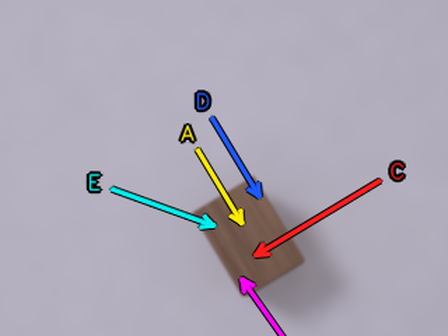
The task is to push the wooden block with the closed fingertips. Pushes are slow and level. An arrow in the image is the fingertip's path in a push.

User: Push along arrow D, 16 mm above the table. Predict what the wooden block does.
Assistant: It slides, and turns clockwise by about 30° (seen from above).

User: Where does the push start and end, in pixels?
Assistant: From (212, 118) to (259, 196)
